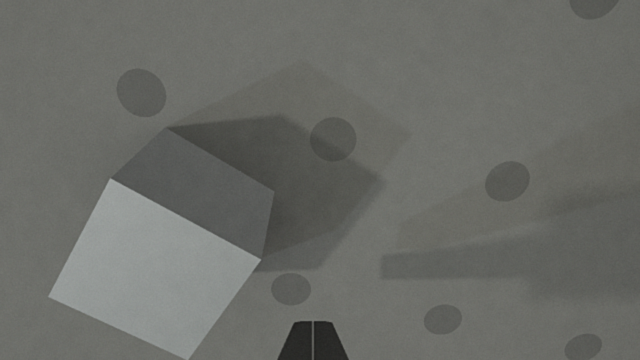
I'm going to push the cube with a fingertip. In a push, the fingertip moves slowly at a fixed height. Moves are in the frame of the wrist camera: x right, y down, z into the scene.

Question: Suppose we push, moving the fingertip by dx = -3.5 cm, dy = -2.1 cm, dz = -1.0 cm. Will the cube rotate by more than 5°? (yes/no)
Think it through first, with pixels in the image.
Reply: The push goes from (313, 331) to (177, 262).
In the image, it goes mostly left.
The center of mass is at (175, 237). Projected to the push's height, it's at (164, 257).
The push's line passes through the center of mass.
Pushing left, through the center of mass, slides it with almost no turn.
Answer: no

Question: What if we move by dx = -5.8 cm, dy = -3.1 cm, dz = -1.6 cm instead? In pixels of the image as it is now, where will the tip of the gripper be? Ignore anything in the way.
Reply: (73, 225)

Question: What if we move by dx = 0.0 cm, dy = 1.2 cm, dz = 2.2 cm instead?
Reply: (314, 345)

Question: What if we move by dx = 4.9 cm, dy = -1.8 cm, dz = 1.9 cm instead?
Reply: (465, 255)
